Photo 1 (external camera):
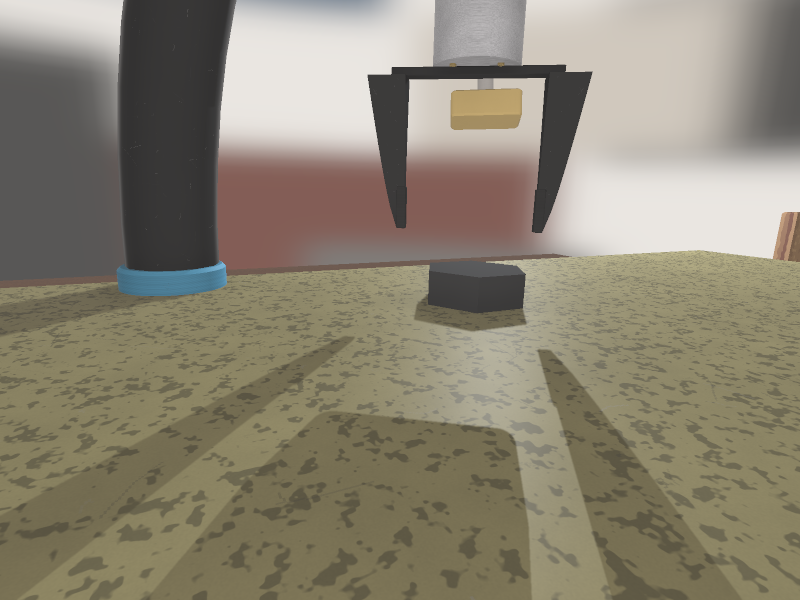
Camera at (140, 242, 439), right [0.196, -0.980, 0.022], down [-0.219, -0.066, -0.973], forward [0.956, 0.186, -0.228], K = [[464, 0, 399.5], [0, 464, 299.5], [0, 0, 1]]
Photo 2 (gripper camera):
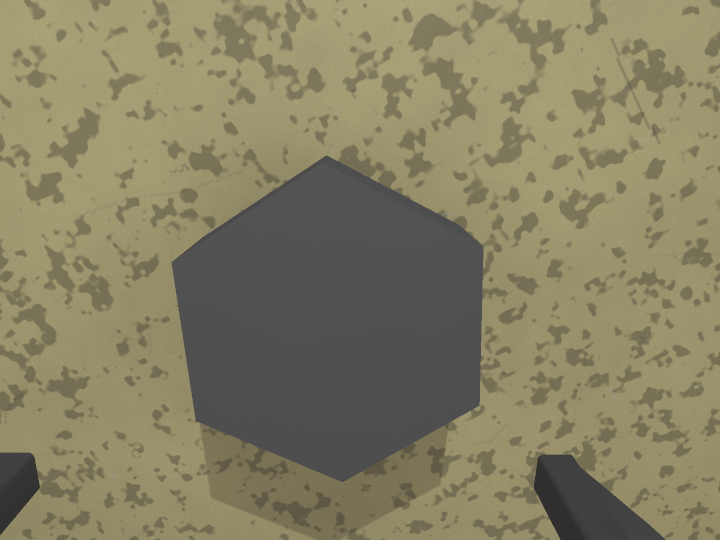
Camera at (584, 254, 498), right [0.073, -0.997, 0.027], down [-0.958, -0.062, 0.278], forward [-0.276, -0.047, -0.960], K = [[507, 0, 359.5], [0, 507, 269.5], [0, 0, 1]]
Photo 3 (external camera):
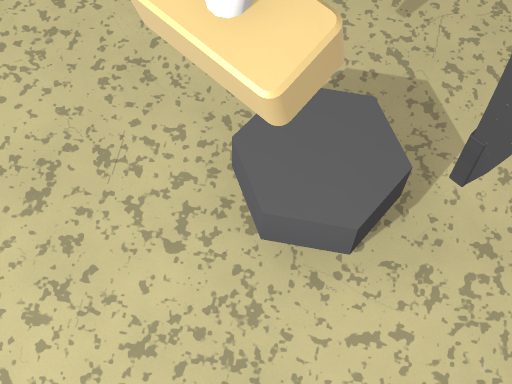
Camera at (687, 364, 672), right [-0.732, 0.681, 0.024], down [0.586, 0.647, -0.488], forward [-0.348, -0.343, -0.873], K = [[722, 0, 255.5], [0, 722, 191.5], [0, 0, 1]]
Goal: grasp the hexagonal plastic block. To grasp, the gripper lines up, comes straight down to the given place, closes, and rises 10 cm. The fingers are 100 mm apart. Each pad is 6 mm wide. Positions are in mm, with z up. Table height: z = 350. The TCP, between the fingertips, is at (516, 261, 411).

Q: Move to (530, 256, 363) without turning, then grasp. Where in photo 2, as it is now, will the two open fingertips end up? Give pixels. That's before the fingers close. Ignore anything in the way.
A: (149, 316) and (501, 320)

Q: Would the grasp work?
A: Yes.

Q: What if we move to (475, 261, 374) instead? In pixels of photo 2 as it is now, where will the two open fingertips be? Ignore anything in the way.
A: (126, 506) and (467, 506)

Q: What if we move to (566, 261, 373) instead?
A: (107, 193) and (514, 201)

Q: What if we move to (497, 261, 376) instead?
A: (118, 448) and (479, 449)

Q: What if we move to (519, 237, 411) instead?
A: (161, 464) and (651, 465)
